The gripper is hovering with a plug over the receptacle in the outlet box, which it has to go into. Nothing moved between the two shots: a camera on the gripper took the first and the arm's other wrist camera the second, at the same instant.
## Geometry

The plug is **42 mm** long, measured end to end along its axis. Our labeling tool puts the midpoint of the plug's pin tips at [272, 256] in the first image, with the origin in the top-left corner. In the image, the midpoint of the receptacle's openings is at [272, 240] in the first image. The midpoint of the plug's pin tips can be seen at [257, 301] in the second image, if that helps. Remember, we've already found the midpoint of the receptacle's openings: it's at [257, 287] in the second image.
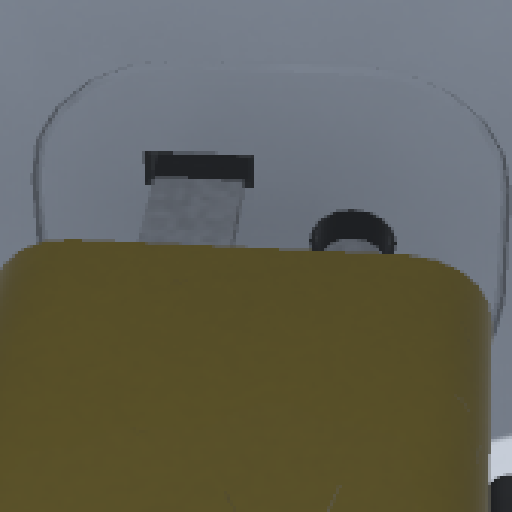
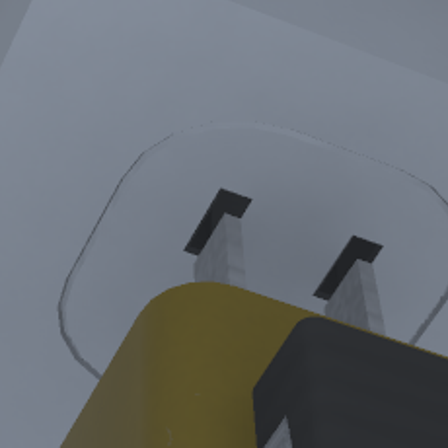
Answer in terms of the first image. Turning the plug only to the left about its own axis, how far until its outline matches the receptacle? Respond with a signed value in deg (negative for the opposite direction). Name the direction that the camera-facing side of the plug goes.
0.4

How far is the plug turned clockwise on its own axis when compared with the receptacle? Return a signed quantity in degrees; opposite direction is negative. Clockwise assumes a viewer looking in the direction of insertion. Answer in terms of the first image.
0.4

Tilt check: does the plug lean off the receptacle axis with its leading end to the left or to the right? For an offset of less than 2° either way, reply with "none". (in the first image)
none

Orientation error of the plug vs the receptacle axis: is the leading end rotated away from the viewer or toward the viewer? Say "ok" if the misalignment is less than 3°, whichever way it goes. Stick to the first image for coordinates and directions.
ok

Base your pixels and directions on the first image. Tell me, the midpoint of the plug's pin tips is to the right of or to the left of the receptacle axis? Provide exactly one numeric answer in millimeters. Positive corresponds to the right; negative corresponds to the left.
0.1
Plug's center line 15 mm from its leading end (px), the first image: [248, 408]
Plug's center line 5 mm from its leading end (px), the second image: [260, 343]
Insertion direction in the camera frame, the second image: [0.02, -0.49, 0.87]
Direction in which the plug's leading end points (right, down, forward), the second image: [0.00, -0.49, 0.87]
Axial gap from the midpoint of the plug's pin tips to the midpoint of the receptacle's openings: 1.6 mm
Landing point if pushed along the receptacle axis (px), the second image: [256, 288]
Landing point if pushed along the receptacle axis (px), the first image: [274, 241]

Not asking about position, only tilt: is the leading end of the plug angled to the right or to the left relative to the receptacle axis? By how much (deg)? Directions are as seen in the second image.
Left, 1.4°

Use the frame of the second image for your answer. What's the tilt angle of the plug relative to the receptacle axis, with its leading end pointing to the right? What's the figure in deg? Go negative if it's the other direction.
-1.4
